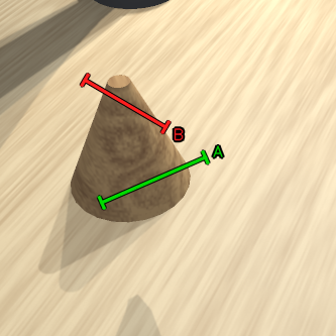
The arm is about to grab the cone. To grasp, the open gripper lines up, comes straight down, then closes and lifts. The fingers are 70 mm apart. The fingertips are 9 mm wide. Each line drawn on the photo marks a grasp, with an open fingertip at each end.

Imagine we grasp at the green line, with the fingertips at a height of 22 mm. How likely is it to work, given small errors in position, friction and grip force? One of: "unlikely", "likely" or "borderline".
unlikely
